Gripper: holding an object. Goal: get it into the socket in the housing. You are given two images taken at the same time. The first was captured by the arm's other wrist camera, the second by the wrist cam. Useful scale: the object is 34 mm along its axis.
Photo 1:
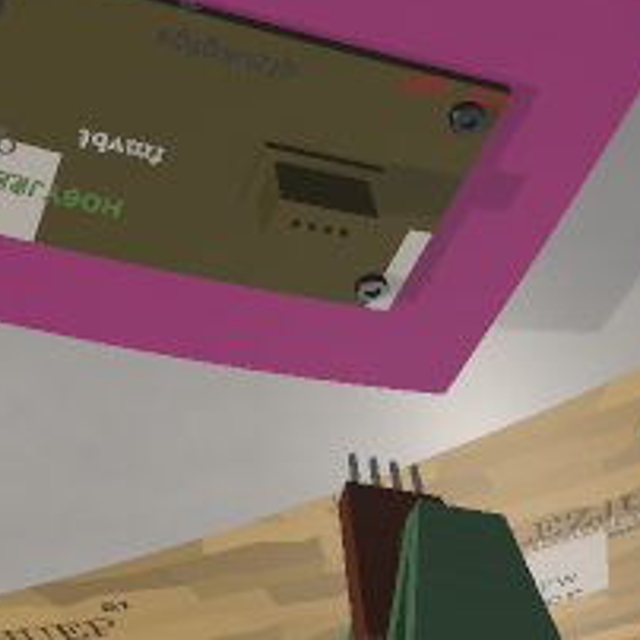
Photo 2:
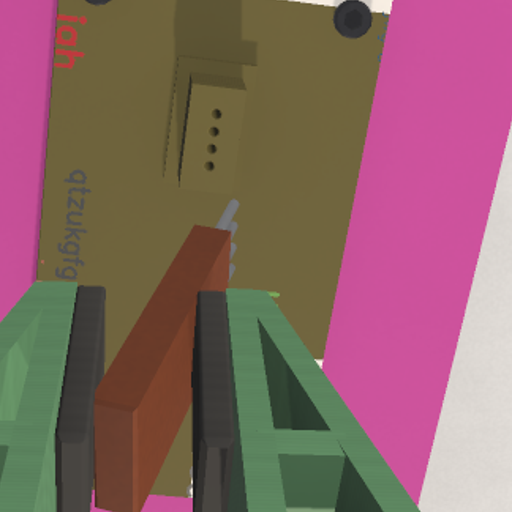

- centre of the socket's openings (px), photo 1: (321, 228)
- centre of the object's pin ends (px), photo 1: (383, 462)
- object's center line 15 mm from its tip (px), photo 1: (396, 536)
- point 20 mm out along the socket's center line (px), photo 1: (344, 327)
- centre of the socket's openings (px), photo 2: (212, 140)
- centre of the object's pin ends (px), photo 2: (232, 236)
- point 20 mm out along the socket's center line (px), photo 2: (219, 181)
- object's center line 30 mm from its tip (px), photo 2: (133, 425)
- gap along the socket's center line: 42 mm
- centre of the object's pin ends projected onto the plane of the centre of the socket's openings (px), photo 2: (213, 134)
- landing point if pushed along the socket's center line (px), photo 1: (326, 229)
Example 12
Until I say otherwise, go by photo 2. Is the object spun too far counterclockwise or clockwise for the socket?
Counterclockwise
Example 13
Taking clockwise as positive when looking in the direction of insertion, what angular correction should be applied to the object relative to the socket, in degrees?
4.1°
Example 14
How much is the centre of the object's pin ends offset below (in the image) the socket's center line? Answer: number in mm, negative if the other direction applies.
-1
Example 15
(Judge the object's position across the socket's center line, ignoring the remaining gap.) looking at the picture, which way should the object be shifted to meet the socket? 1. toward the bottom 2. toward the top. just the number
1
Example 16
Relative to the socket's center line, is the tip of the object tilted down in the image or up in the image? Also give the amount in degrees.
up, 10.4 degrees
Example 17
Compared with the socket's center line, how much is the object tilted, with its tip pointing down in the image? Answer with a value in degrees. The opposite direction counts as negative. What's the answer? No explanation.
-10.4
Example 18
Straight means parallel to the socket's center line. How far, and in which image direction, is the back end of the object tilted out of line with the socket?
18.4° to the left
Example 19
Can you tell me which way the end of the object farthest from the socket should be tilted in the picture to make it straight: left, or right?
Right
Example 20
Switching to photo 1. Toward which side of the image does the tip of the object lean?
Right
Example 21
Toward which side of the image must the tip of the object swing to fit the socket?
Left
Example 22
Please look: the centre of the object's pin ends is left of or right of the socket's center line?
right
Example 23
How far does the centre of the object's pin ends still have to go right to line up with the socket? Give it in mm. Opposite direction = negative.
-1
